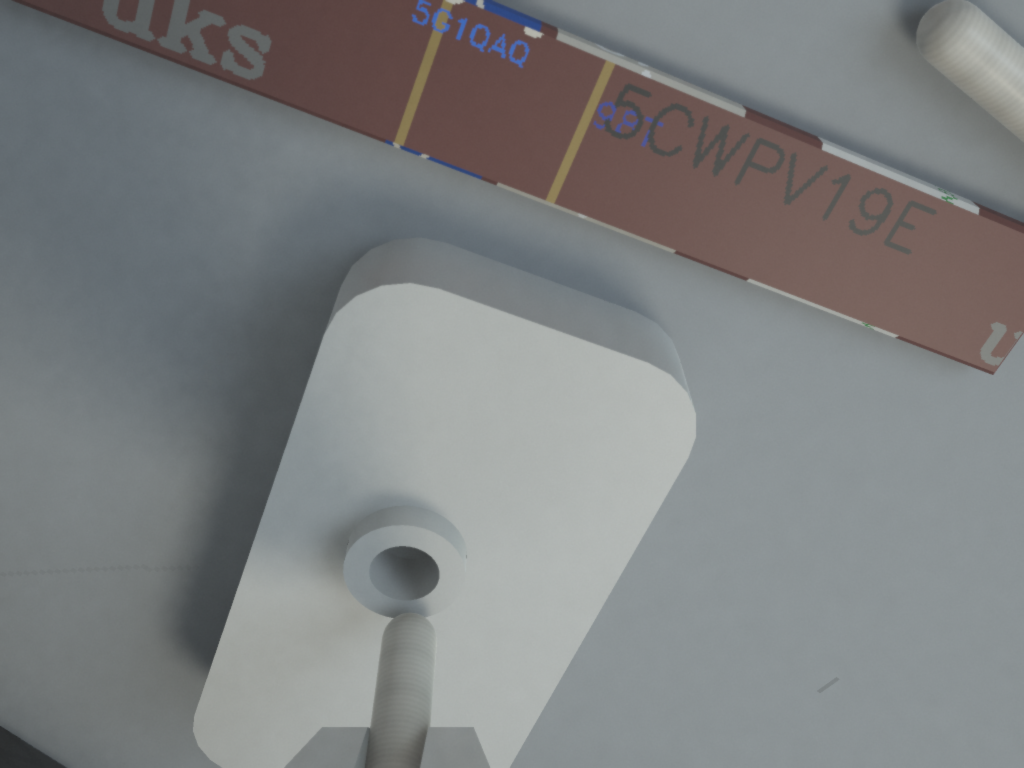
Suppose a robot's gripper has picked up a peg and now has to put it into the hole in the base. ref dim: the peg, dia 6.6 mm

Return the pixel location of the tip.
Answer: (411, 619)
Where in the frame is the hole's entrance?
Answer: (404, 573)
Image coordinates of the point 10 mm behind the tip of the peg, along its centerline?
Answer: (404, 689)
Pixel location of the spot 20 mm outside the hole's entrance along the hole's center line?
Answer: (386, 704)
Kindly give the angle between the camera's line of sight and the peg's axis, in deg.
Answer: 51
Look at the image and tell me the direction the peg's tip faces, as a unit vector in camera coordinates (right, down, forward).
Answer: [0.00, -0.61, 0.79]
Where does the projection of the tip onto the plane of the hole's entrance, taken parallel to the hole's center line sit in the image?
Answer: (411, 617)
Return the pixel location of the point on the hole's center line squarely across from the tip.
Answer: (404, 575)
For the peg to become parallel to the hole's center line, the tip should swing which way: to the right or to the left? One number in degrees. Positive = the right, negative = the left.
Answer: +1
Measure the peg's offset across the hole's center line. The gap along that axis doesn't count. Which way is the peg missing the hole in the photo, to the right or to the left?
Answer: It's missing it to the right.
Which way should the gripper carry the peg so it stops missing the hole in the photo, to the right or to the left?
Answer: It should carry it to the left.
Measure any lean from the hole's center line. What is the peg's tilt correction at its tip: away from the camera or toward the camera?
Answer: The tip needs 8° away from the camera.
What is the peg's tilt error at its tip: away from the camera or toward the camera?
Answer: The tip is off by 8° toward the camera.
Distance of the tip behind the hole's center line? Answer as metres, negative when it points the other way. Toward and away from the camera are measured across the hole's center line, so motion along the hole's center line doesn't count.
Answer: +0.007
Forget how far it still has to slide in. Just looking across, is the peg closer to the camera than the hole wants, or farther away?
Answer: farther away
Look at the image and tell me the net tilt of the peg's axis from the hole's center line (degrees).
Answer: 8
